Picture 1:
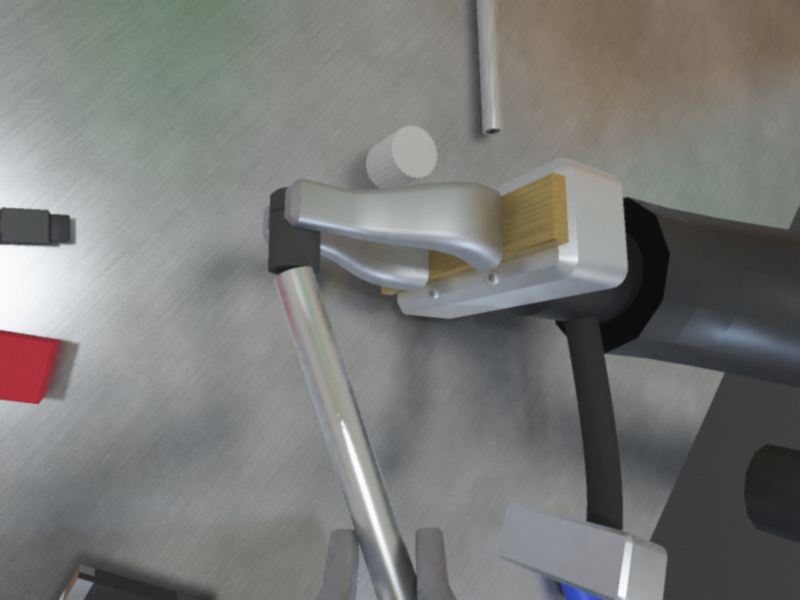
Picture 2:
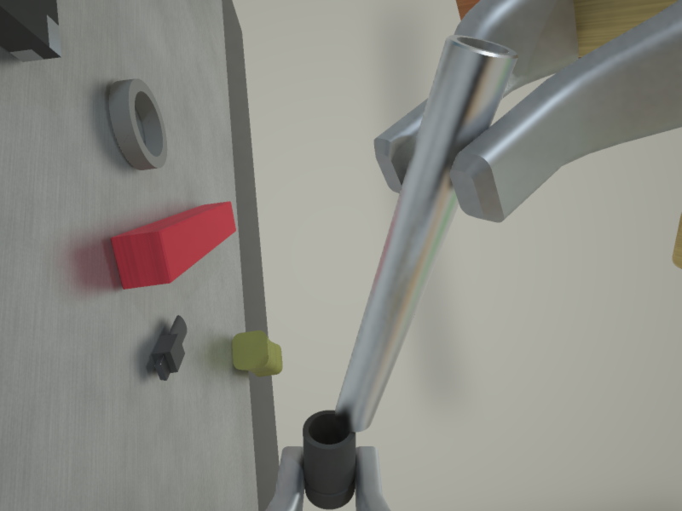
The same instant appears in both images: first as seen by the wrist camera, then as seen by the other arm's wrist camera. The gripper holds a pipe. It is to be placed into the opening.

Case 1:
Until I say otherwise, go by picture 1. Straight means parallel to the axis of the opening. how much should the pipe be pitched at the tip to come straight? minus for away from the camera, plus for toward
+4°
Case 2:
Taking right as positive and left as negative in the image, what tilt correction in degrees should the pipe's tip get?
18°
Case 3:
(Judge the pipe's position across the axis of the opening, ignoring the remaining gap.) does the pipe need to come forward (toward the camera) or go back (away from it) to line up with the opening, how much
back, 7.6 mm
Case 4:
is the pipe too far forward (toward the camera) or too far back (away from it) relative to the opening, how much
too far forward, 7.6 mm
